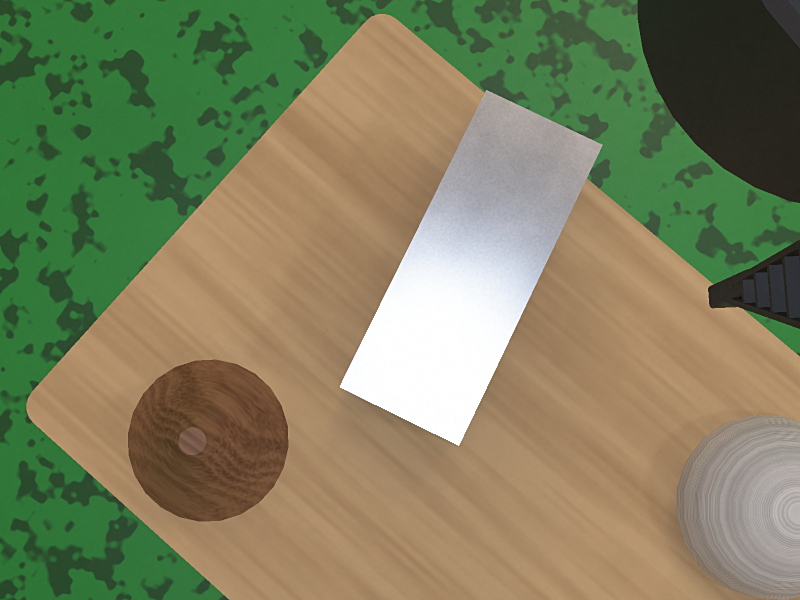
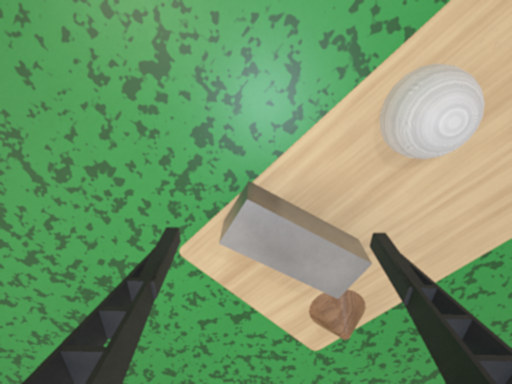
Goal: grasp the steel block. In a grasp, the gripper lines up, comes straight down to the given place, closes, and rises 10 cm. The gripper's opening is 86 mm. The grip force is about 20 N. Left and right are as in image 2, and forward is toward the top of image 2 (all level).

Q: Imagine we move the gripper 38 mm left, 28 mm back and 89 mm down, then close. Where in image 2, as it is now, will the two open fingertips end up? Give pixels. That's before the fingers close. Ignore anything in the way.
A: (165, 199) and (274, 202)

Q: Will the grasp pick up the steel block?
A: No.

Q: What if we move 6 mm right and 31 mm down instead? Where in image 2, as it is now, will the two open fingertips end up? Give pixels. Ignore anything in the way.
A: (205, 202) and (361, 206)

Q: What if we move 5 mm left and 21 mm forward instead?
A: (161, 193) and (366, 199)

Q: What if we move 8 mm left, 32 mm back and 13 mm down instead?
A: (179, 269) and (337, 273)

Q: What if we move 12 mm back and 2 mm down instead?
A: (184, 253) and (364, 258)

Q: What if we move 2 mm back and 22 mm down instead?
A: (191, 213) and (354, 217)

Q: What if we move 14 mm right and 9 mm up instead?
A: (209, 246) and (412, 251)

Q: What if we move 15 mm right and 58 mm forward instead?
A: (203, 100) and (442, 106)
